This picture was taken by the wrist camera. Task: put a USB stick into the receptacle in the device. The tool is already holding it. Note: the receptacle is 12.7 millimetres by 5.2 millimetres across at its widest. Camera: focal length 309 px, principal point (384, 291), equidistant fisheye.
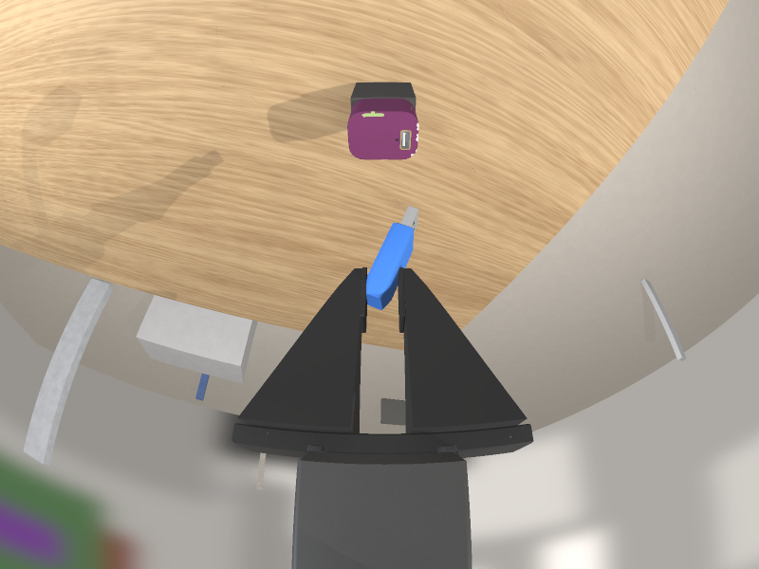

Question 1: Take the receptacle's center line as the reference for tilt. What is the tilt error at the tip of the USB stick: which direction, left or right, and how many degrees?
Right, 25°
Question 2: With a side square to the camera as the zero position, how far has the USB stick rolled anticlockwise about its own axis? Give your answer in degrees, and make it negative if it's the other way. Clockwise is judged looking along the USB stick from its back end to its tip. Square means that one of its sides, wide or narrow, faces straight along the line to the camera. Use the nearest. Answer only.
+13
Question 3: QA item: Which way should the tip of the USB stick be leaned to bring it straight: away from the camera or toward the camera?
The tip should be leaned 13° away from the camera.
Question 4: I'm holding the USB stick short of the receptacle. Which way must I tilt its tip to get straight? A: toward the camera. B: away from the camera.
B
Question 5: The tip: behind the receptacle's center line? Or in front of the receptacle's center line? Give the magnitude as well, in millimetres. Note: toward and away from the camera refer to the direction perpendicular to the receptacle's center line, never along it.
0.2 mm behind
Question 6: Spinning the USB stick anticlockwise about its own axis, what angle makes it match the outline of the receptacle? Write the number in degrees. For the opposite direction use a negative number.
0
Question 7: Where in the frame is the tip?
(413, 215)
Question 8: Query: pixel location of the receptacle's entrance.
(405, 140)
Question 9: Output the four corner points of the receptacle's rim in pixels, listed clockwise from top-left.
(401, 131), (410, 131), (409, 148), (401, 148)
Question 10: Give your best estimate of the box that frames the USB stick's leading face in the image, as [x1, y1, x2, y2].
[408, 205, 418, 224]
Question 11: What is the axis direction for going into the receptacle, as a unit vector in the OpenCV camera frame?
[0.00, -0.78, 0.62]
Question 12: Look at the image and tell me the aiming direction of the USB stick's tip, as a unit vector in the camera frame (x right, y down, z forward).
[0.38, -0.86, 0.35]
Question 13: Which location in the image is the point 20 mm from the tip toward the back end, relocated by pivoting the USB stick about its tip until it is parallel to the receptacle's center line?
(416, 246)
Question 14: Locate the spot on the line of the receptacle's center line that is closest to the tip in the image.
(415, 214)
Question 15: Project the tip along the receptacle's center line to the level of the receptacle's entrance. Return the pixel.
(404, 140)
